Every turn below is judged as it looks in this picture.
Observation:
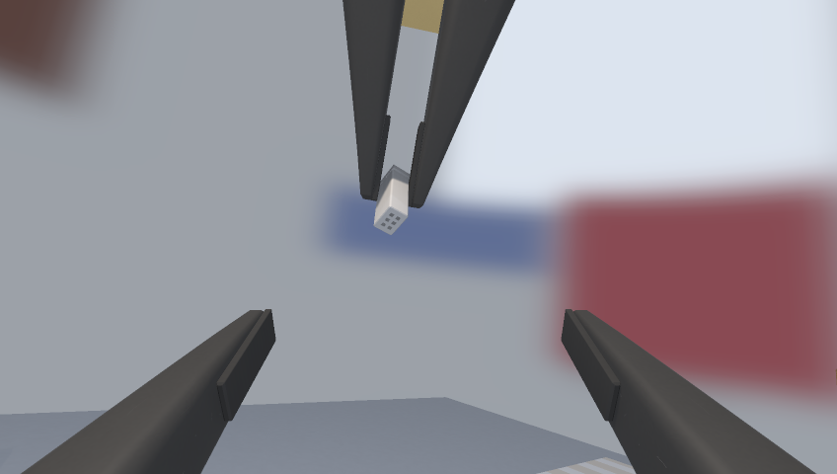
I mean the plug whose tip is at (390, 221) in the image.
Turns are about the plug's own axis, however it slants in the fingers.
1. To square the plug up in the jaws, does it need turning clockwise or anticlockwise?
Anticlockwise
